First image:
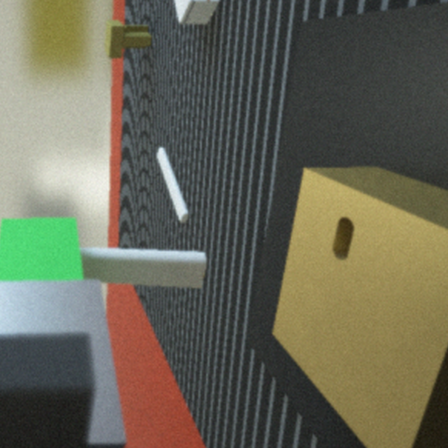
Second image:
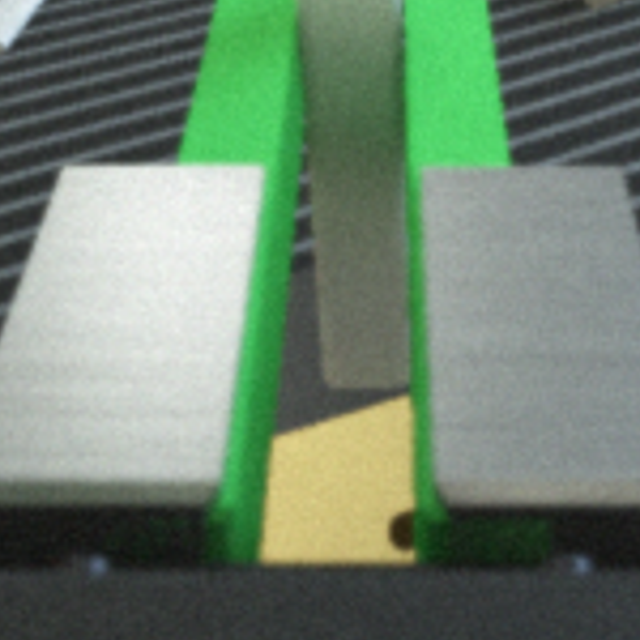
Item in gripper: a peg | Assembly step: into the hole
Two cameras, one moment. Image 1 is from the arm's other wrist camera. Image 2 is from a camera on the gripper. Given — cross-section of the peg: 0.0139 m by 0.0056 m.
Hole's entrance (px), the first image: [342, 238]
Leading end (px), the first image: [201, 270]
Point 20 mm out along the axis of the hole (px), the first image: [279, 239]
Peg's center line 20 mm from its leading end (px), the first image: [137, 267]
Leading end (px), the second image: [369, 372]
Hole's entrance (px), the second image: [428, 523]
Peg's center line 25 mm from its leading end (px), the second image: [361, 237]
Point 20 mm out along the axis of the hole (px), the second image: [430, 448]
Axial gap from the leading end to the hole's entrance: 43.4 mm
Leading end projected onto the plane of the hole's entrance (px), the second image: [371, 546]
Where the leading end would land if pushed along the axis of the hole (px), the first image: [336, 268]

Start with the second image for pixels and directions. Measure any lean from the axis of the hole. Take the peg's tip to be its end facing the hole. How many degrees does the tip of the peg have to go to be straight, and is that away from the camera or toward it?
6°, away from the camera

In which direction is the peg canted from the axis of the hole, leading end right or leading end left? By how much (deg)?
Right, 3°

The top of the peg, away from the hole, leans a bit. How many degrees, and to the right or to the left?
3° to the left

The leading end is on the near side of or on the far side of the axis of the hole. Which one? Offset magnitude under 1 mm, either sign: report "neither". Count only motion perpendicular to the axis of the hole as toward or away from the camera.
Near side

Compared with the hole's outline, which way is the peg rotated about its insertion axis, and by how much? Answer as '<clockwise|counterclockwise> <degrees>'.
clockwise 18

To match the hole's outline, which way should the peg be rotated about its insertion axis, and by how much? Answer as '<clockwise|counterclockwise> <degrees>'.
counterclockwise 18

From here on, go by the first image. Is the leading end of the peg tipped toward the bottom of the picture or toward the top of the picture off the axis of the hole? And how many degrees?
Down, 3°

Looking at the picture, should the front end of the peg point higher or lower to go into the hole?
higher
